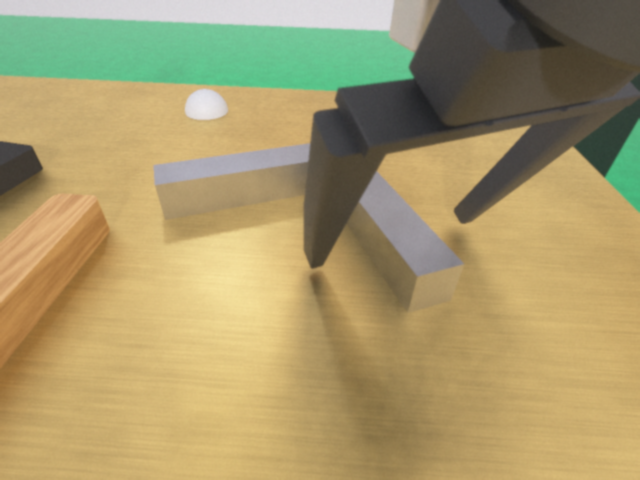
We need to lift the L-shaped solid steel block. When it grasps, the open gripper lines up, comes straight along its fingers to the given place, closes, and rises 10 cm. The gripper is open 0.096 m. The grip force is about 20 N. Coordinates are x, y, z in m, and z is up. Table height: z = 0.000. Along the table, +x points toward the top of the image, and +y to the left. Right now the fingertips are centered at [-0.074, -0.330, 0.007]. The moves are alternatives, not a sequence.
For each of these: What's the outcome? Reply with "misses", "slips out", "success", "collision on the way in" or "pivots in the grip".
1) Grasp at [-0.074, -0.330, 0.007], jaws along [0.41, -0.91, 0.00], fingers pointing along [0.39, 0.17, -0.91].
pivots in the grip
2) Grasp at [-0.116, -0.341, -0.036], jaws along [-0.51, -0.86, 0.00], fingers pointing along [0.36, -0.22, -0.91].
collision on the way in
